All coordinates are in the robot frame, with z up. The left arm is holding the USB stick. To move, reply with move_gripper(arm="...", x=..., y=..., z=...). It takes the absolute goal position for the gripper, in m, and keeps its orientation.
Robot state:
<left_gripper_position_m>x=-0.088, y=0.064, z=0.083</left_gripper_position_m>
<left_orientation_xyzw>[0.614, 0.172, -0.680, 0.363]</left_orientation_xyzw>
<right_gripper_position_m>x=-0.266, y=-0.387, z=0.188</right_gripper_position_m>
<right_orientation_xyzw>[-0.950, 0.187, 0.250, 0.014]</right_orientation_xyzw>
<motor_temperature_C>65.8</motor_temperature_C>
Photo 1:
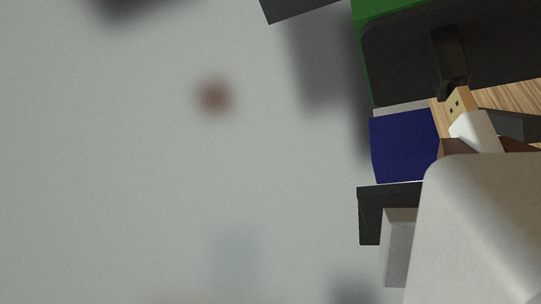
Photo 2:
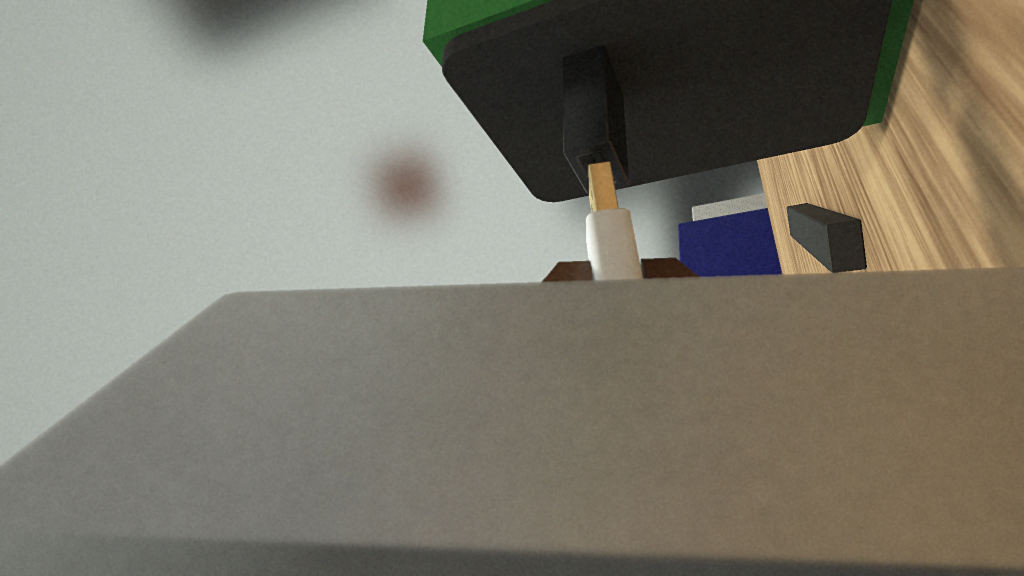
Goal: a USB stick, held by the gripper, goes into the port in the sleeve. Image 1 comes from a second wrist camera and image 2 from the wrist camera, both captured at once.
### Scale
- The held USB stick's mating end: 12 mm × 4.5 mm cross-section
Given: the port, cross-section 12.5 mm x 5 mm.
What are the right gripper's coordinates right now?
x=-0.266, y=-0.387, z=0.188
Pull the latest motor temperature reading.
65.8 C
